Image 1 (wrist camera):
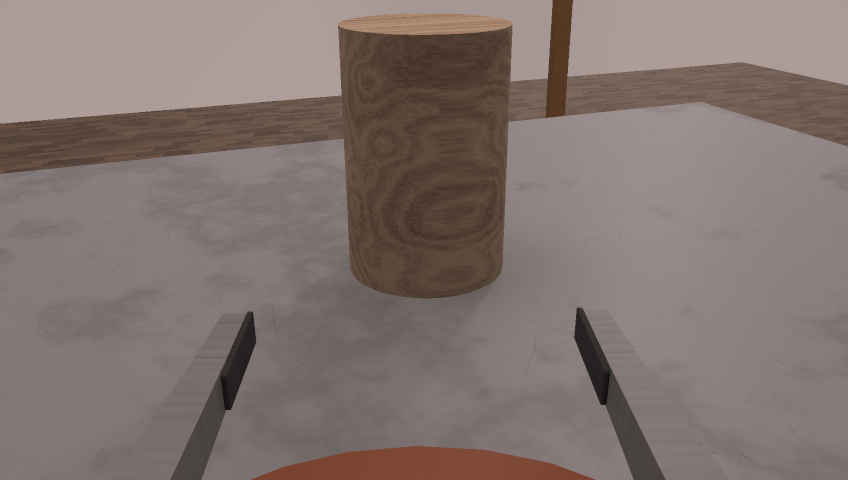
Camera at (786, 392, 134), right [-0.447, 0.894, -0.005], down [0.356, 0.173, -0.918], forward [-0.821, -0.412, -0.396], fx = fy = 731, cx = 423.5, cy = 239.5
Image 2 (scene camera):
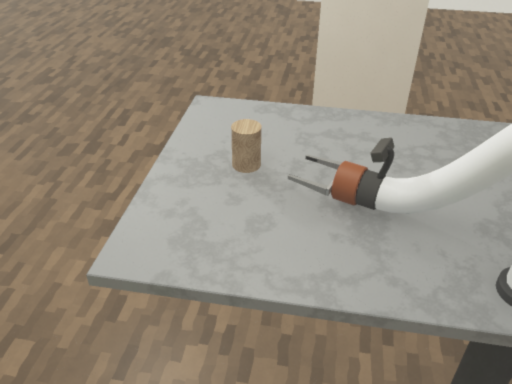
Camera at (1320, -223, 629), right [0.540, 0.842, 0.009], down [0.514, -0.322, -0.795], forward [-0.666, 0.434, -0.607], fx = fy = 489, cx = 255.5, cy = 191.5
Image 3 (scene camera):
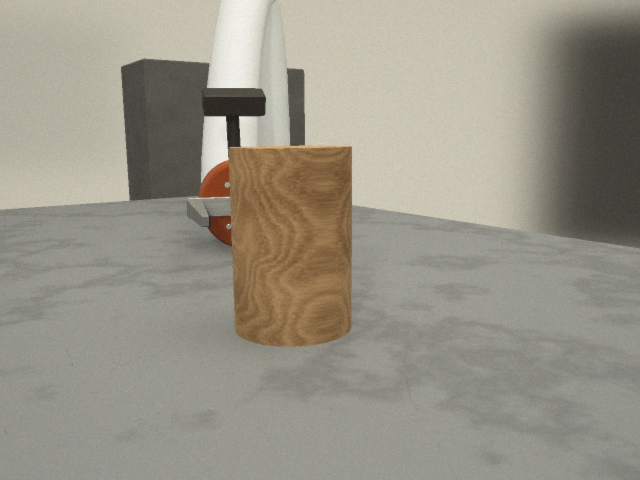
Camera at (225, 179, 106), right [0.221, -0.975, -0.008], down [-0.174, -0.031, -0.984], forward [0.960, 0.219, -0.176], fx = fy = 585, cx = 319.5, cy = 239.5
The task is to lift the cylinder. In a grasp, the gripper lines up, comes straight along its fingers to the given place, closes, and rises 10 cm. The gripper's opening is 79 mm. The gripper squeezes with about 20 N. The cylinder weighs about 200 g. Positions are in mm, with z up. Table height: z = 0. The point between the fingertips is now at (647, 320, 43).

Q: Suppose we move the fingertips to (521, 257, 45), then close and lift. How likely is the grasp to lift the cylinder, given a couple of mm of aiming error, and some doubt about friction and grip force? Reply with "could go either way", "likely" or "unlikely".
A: likely

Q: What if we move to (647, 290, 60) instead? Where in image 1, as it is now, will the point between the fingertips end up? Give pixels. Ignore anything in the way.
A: (311, 243)

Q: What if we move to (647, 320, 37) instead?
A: (415, 348)
